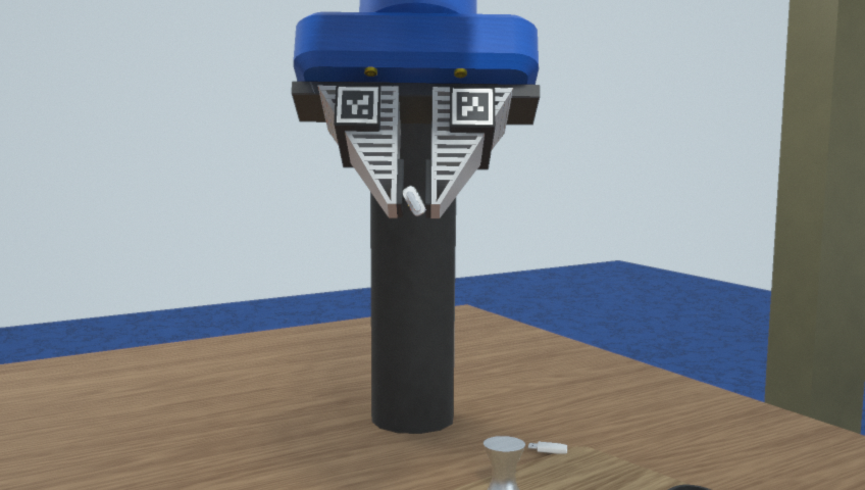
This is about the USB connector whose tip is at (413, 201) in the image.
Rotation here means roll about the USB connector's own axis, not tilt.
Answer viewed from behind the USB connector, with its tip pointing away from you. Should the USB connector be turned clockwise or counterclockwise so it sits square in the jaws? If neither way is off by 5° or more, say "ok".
Counterclockwise
